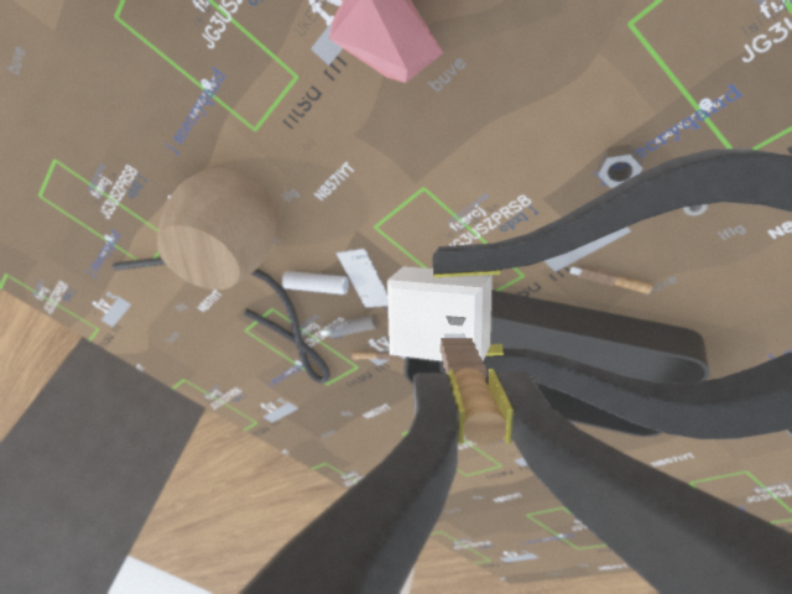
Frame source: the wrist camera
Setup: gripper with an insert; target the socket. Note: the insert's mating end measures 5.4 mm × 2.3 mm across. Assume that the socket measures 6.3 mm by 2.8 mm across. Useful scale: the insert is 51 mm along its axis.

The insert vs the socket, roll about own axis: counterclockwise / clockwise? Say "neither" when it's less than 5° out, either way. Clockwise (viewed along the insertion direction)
neither
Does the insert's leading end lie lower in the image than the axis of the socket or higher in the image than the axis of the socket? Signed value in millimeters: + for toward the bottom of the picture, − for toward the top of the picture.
-1
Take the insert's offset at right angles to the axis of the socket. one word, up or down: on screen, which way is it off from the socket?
up
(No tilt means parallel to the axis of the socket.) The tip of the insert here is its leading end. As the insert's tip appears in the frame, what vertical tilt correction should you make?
Tip tilted up
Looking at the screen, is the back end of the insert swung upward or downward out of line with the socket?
upward
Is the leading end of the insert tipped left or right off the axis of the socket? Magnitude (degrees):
19.5° left
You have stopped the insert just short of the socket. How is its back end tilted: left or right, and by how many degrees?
Right, 19.5°
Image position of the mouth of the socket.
(455, 321)
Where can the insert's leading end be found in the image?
(453, 337)
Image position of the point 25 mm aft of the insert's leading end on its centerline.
(465, 372)
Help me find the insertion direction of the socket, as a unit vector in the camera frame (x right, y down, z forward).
[0.33, -0.32, 0.89]
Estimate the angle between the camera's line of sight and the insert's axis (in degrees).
18.6
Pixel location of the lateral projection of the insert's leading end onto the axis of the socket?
(442, 340)
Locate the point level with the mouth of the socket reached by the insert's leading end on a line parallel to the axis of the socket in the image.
(466, 317)
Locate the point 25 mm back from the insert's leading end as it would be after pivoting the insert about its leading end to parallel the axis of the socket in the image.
(426, 380)
